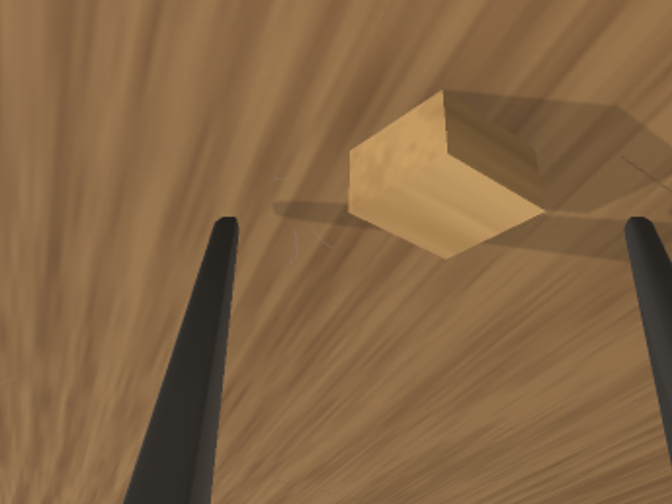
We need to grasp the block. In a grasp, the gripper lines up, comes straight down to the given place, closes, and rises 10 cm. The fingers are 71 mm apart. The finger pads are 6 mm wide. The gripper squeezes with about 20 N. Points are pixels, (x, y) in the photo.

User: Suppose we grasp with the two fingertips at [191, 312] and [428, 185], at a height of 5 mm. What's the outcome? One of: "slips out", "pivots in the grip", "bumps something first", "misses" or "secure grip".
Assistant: bumps something first
